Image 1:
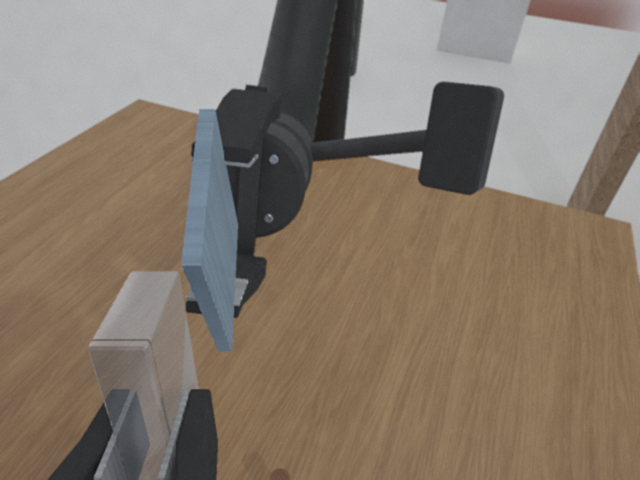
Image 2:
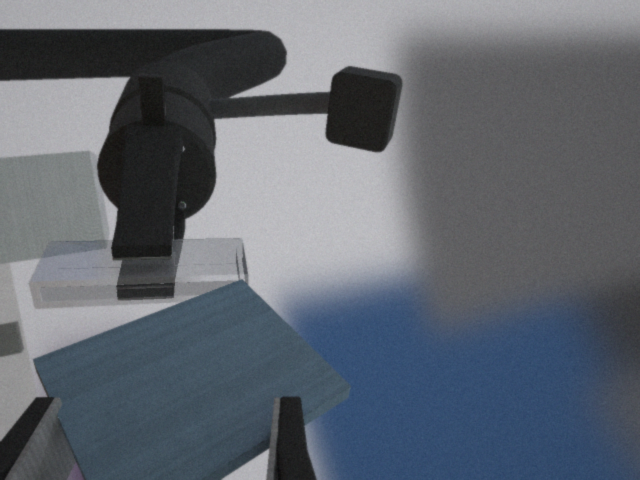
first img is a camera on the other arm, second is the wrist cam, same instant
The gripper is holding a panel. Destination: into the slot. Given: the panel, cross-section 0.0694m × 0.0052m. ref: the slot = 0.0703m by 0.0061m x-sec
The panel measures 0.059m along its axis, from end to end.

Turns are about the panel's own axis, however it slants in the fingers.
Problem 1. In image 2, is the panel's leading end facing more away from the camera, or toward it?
away
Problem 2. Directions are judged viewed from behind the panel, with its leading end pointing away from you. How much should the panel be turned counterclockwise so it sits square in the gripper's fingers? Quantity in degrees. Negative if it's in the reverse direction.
9
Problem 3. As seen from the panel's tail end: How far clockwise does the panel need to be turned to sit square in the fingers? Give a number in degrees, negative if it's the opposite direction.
-9
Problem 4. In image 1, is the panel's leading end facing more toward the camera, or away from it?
toward
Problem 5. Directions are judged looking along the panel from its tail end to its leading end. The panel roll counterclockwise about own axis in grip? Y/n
no
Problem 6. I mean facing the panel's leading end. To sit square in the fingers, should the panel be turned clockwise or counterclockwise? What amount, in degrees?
9° clockwise
